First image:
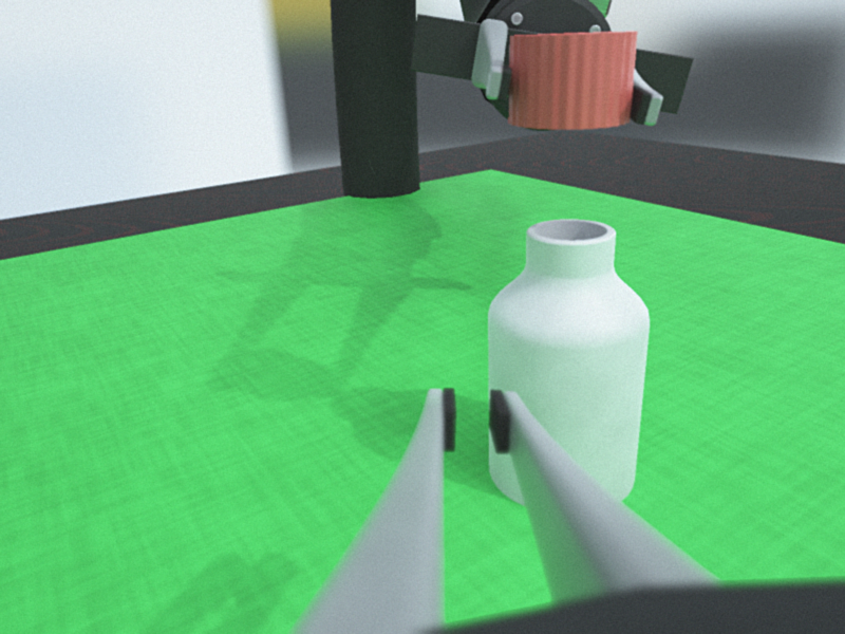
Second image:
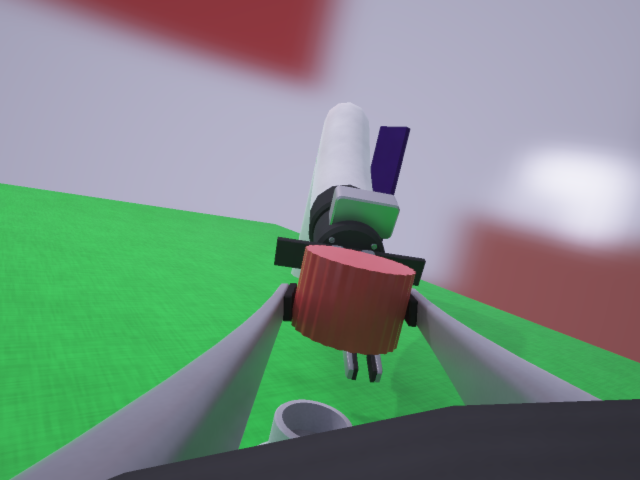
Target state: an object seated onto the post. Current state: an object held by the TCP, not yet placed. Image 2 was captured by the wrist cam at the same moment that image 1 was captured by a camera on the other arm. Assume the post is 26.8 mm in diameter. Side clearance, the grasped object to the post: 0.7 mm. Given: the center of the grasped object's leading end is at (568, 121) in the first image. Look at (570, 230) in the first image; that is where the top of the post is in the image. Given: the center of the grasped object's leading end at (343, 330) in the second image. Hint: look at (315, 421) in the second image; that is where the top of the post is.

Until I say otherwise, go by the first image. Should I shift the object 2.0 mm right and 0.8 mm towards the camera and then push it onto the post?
Yes. It's already straight, so go ahead.
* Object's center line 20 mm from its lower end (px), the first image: (571, 46)
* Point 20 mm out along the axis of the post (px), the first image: (573, 164)
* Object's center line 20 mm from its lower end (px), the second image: (357, 269)
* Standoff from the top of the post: 32.2 mm
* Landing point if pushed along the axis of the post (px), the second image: (320, 424)
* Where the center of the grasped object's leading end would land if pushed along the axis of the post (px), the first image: (564, 229)
